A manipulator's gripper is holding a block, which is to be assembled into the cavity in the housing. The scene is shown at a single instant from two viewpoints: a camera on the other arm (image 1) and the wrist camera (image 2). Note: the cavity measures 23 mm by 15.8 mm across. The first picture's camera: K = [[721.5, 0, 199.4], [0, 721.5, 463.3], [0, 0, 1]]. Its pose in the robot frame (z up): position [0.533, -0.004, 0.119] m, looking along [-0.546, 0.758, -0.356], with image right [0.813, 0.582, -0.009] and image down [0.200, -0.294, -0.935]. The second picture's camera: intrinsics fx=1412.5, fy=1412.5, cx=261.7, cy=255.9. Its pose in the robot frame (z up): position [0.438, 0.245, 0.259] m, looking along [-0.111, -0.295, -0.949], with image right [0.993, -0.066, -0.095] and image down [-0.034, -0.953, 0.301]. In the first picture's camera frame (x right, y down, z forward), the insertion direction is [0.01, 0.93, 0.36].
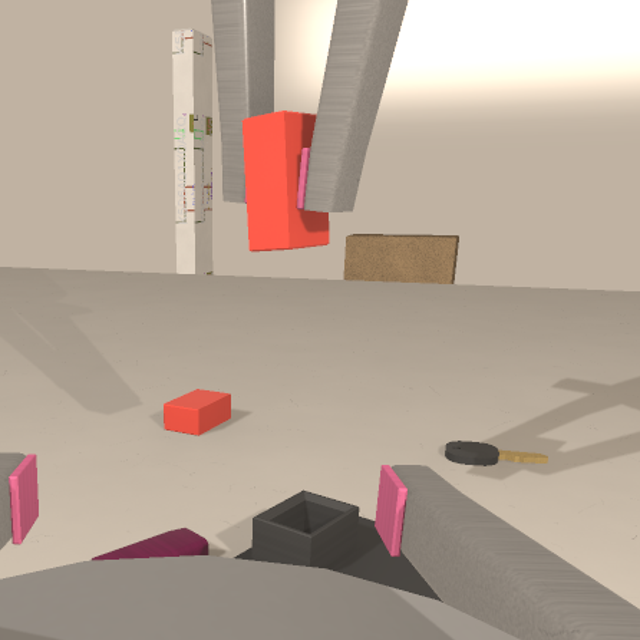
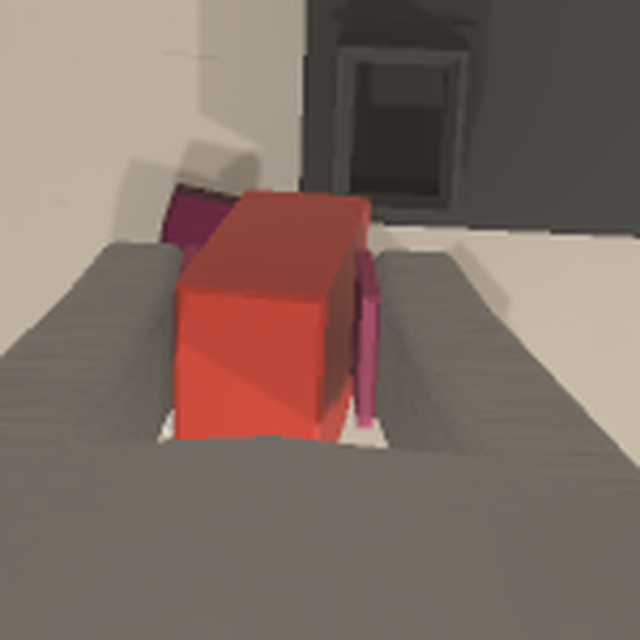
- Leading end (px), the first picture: (289, 248)
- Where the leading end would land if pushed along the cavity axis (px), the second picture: (337, 128)
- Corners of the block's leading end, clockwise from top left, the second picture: (252, 192), (365, 201), (357, 365), (248, 355)
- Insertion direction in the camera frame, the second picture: [0.10, -0.30, 0.95]
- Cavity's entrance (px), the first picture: (306, 511)
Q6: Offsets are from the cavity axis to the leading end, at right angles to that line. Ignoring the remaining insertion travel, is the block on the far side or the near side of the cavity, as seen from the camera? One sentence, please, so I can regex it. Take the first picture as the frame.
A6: It is on the far side.
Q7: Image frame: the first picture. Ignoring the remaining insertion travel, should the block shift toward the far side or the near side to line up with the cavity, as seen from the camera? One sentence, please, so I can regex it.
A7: It should shift toward the near side.
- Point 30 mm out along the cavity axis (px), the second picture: (396, 175)
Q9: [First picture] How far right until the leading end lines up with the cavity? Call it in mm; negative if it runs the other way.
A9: 8.6
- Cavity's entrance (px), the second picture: (397, 132)
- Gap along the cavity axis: 82.8 mm
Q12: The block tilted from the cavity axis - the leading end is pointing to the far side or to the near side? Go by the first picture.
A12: Near side
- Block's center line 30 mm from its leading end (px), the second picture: (257, 377)
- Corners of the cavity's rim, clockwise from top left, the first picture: (266, 516), (305, 494), (345, 506), (308, 530)
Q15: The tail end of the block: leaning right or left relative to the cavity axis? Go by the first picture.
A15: Left
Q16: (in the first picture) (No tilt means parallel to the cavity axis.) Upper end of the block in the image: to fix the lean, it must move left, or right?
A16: right
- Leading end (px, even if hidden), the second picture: (305, 280)
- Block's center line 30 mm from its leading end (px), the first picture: (285, 139)
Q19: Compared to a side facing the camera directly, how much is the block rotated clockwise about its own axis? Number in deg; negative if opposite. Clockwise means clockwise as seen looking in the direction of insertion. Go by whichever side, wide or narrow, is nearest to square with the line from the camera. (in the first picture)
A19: 34.3
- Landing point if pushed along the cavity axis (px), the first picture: (281, 503)
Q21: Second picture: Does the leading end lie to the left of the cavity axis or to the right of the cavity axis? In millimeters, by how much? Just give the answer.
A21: Left, 10.4 mm
